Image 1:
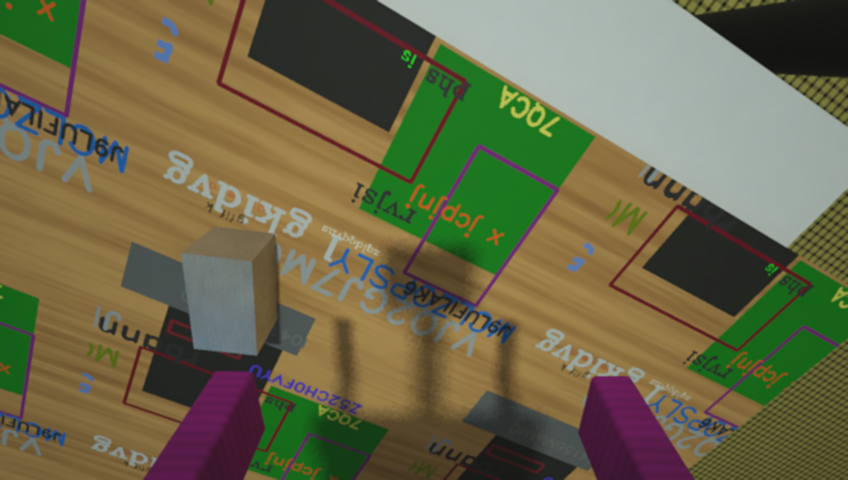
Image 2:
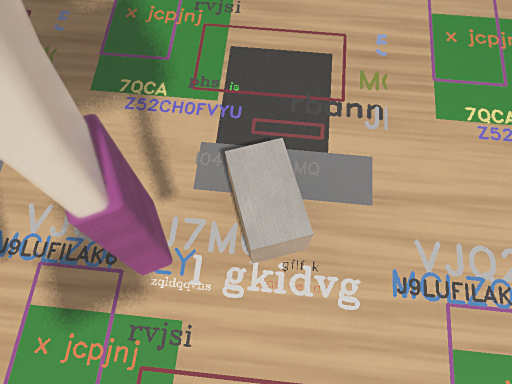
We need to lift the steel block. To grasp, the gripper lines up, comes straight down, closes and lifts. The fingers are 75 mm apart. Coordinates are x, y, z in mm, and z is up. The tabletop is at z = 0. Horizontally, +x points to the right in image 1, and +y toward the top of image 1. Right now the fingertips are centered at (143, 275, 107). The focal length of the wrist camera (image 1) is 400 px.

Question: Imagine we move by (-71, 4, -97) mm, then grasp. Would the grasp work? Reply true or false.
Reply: false

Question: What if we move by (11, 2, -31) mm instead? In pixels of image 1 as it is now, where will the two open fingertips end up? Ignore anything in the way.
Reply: (335, 314) and (585, 317)

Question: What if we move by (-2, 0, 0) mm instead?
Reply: (251, 401) and (574, 405)

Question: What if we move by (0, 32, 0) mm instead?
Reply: (233, 284) and (610, 289)

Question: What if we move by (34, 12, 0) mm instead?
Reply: (408, 361) and (750, 365)

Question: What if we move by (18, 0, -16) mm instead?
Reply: (348, 353) and (627, 357)

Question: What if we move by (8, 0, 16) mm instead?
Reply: (271, 466) and (654, 471)

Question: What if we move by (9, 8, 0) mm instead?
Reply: (295, 375) and (630, 379)

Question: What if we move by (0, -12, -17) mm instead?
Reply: (290, 383) and (554, 386)
